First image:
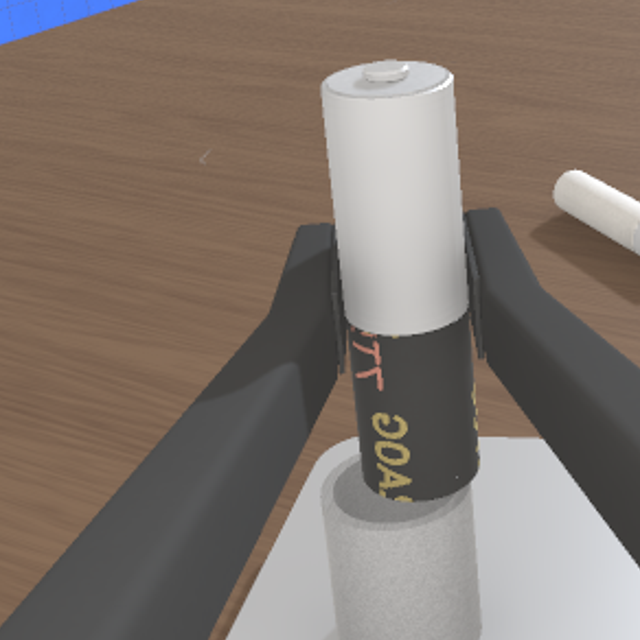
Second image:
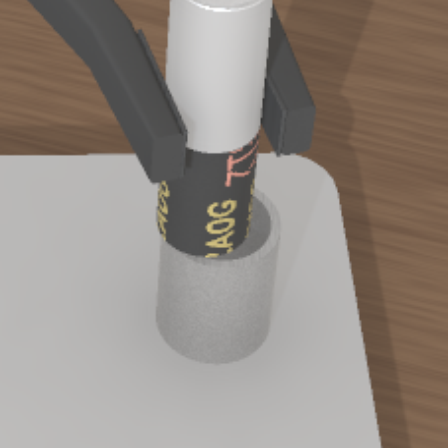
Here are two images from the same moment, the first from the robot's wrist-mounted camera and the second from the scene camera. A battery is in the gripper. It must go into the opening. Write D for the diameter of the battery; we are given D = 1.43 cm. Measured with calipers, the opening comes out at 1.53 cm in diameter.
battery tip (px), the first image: [421, 469]
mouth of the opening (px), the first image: [396, 485]
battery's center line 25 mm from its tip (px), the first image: [405, 285]
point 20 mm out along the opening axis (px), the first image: [381, 339]
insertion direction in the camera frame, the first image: [0.05, 0.93, 0.35]
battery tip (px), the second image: [203, 222]
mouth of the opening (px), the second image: [221, 222]
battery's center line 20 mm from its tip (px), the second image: [210, 129]
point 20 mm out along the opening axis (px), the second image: [229, 128]
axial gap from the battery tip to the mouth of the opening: 1 mm
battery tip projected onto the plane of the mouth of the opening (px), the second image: [202, 229]
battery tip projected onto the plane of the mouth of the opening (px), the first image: [422, 479]
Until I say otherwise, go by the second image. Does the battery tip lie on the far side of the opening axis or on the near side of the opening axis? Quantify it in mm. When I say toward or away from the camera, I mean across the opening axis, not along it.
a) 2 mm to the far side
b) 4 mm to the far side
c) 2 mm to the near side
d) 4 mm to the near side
c
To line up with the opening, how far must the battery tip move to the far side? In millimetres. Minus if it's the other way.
+2
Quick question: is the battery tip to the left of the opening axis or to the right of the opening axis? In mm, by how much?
3 mm left
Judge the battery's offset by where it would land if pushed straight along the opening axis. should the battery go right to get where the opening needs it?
yes
